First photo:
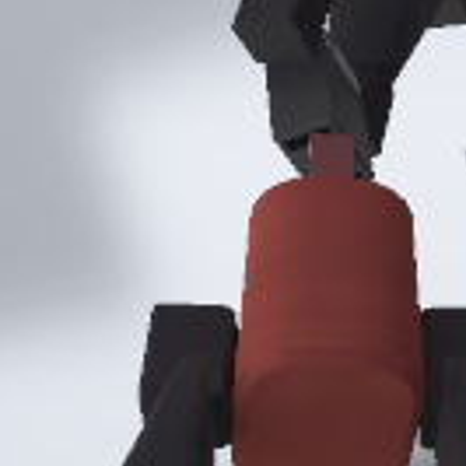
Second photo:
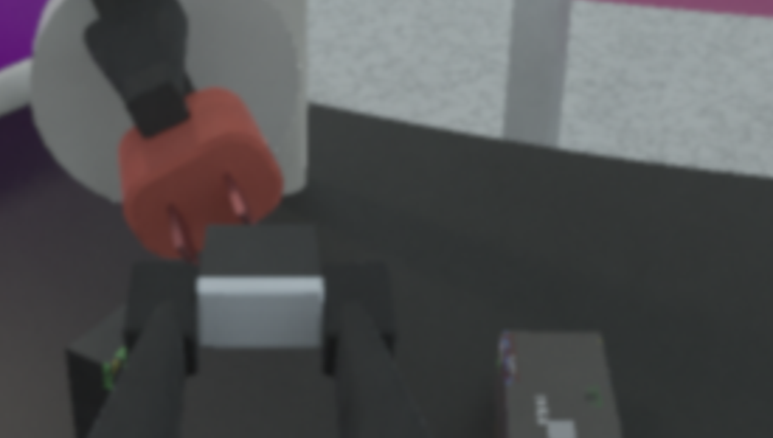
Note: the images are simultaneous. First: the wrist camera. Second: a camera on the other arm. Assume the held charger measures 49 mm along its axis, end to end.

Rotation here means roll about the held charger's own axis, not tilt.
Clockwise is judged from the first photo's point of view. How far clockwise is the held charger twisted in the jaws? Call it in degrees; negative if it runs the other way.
4

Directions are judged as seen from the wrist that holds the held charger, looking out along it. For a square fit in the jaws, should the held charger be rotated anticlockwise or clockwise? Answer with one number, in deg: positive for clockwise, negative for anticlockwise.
-4

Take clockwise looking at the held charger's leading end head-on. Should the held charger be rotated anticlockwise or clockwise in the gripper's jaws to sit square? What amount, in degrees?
clockwise, 4°

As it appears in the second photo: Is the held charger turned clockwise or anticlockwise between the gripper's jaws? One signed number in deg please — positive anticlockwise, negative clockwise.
4
